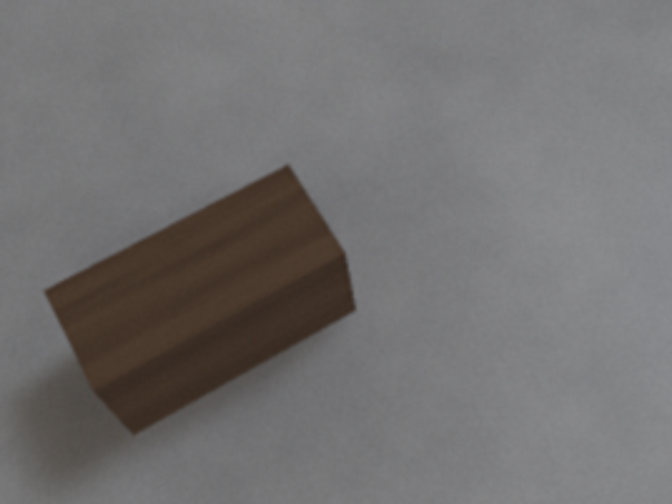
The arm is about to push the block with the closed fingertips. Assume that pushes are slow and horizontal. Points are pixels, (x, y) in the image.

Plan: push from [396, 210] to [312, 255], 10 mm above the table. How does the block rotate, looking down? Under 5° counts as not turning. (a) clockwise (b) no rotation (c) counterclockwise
b
